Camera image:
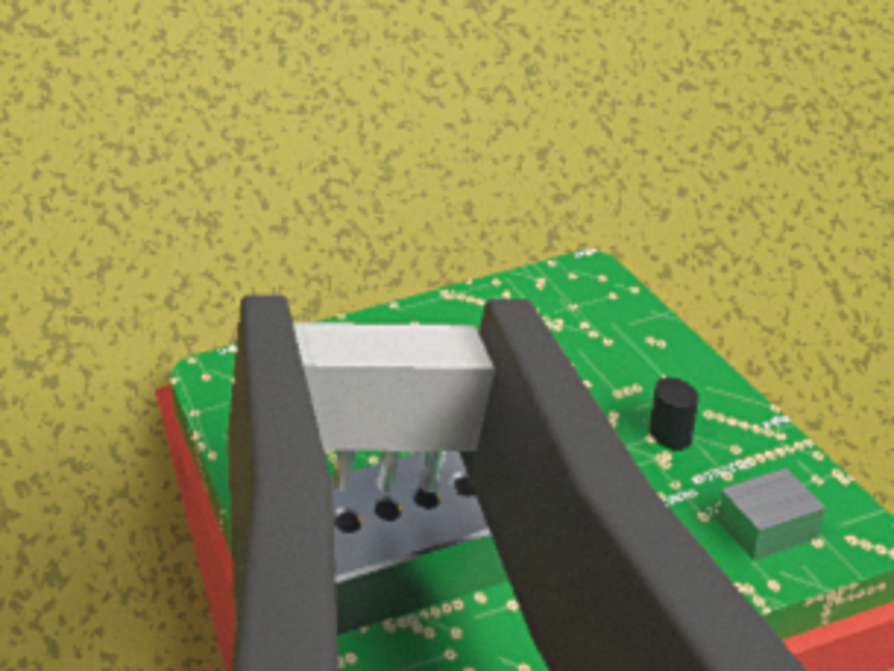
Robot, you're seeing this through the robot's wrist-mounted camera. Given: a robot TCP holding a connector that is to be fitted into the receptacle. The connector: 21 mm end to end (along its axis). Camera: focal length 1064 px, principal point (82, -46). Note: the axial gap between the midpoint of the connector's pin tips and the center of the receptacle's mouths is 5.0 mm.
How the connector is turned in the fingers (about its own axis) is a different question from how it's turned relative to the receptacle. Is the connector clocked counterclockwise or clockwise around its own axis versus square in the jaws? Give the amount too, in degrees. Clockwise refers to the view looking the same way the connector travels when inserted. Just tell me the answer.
0 degrees
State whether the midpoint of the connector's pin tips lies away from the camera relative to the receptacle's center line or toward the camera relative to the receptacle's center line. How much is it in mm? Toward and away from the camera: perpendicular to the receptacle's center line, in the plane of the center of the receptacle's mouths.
Toward, 2.4 mm
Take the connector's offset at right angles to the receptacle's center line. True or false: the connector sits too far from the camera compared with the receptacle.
False
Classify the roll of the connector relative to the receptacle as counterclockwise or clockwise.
Clockwise
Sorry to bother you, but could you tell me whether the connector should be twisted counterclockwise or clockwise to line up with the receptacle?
Counterclockwise
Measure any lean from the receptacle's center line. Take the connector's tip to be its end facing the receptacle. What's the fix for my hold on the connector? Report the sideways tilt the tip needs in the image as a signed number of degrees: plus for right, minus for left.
7°
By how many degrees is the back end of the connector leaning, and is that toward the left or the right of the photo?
7°, toward the right.
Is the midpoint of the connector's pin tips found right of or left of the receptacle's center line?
Left
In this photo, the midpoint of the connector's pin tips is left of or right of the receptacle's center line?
Left
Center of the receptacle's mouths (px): (406, 502)
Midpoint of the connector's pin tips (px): (363, 484)
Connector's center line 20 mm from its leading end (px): (385, 353)
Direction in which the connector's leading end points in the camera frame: [-0.01, 0.91, 0.41]
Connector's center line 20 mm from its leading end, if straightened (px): (361, 354)
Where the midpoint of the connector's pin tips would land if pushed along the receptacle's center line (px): (363, 514)
